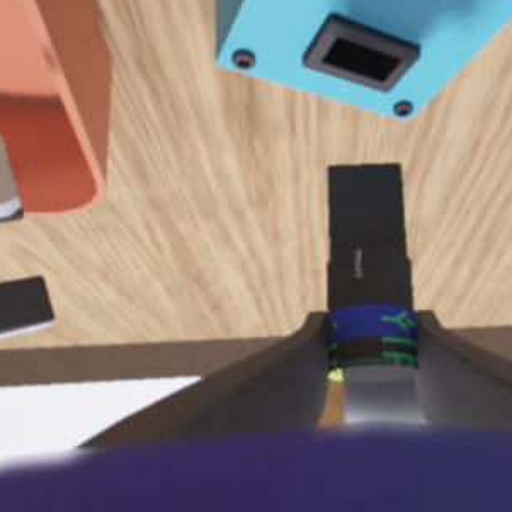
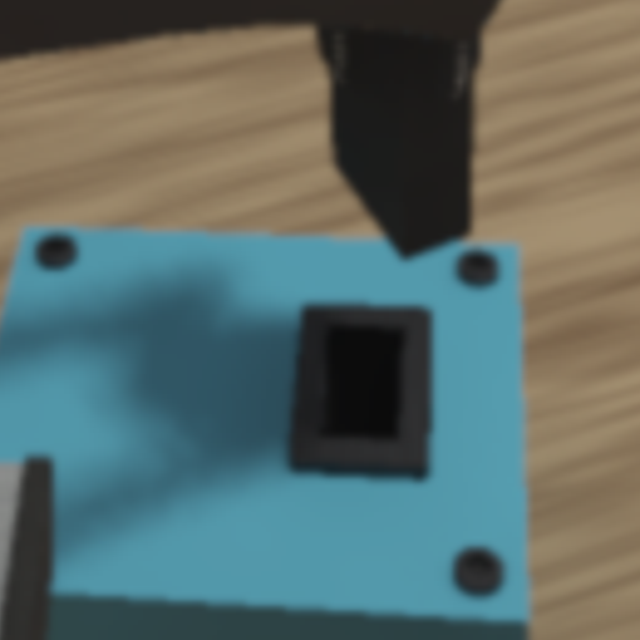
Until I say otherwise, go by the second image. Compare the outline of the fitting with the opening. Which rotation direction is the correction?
Clockwise
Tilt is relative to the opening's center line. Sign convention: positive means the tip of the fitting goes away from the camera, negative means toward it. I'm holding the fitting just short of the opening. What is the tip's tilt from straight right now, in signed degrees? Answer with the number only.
1.9
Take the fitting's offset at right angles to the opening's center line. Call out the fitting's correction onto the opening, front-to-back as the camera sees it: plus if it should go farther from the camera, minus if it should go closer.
-0.8 mm
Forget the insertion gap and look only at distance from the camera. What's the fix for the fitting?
Move it toward the camera.
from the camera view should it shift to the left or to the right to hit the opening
to the left
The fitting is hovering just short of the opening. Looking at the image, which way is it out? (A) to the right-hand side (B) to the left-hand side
A
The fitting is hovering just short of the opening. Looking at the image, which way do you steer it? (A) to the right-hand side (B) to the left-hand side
B
